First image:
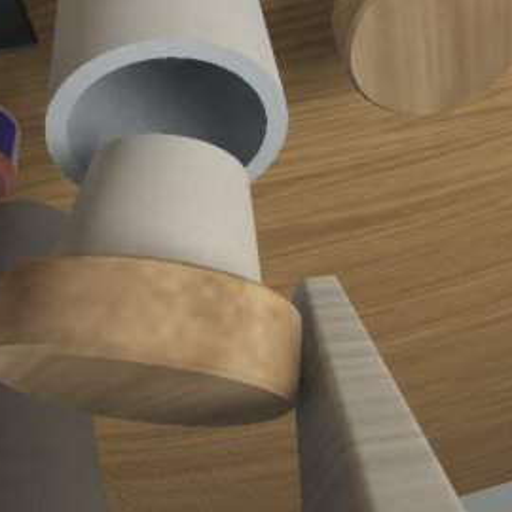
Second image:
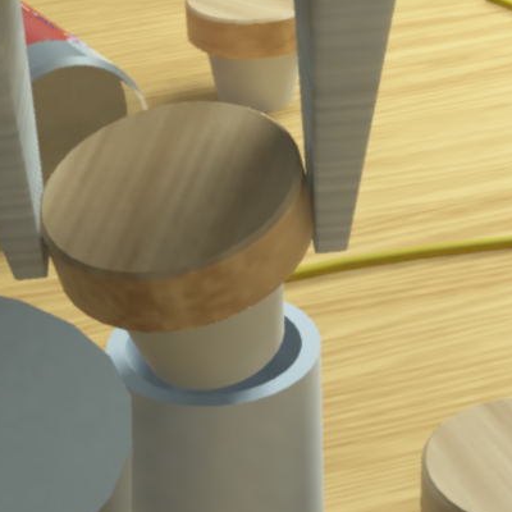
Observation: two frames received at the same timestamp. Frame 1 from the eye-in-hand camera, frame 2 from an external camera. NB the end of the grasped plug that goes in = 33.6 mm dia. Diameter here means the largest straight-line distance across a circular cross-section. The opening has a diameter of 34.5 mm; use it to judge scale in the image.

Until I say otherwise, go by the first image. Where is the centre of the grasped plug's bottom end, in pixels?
x=169, y=176
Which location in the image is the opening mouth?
x=167, y=134
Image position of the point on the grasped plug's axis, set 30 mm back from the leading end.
x=144, y=344
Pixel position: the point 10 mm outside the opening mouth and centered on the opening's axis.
x=170, y=178
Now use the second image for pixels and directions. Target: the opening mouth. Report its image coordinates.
x=213, y=344
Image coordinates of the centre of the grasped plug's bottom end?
x=214, y=337
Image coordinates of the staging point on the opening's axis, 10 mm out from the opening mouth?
x=210, y=300
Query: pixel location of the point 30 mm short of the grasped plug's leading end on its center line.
x=178, y=219
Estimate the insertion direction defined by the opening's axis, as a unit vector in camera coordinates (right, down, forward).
[0.04, 0.84, 0.55]
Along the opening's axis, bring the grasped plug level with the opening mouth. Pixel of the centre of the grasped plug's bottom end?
x=215, y=359
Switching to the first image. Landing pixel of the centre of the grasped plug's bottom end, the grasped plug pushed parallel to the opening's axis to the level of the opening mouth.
x=167, y=155
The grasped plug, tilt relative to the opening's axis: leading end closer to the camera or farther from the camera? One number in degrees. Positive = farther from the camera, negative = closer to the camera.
-11
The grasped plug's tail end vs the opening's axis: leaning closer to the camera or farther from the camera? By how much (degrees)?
Farther, 11°
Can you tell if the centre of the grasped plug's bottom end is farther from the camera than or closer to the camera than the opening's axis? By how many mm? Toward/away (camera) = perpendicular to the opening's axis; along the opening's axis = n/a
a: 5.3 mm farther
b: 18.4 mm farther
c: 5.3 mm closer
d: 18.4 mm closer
a
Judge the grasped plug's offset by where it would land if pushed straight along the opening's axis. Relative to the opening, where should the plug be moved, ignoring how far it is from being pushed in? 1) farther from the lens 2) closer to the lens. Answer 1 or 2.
2
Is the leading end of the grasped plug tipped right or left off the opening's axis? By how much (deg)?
Right, 10°
